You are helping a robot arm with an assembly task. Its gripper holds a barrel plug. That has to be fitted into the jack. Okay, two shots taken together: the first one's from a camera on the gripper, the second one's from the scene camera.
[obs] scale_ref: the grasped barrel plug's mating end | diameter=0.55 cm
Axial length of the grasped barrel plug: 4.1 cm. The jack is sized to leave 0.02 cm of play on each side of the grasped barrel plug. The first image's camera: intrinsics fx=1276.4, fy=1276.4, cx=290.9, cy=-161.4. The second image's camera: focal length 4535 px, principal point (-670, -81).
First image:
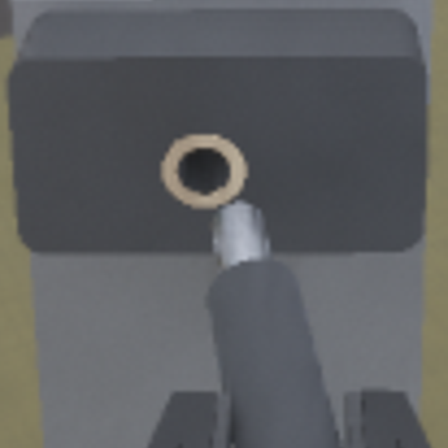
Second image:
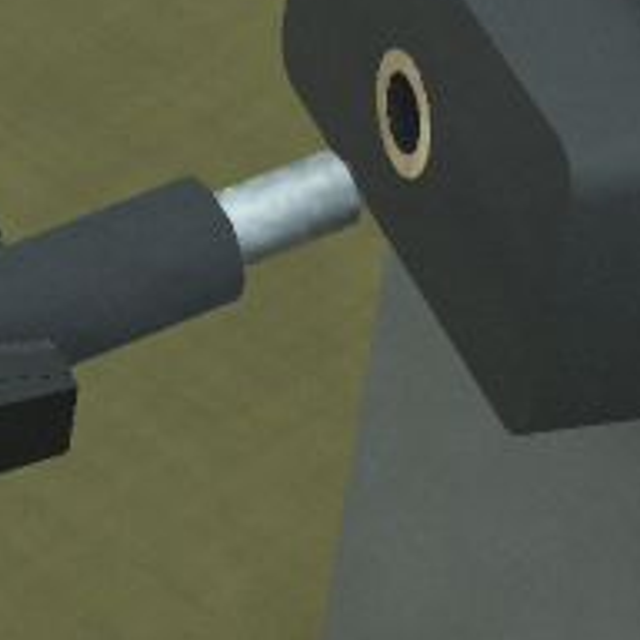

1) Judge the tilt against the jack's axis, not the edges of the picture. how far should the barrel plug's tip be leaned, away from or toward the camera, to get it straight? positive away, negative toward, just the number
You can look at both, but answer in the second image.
-3°
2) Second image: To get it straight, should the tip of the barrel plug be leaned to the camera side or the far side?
Lean it 3° to the camera side.
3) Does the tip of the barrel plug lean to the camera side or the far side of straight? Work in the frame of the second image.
It leans to the far side, by 3°.
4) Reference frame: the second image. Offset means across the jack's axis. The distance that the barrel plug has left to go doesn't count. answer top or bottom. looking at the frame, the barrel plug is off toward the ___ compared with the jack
bottom
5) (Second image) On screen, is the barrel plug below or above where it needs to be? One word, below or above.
below
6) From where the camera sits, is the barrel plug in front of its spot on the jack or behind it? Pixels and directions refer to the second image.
in front
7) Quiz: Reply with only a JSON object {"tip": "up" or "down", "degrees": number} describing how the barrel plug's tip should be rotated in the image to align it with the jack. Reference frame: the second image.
{"tip": "down", "degrees": 13}
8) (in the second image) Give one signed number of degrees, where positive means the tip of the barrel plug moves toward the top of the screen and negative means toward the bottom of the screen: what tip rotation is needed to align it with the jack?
-13
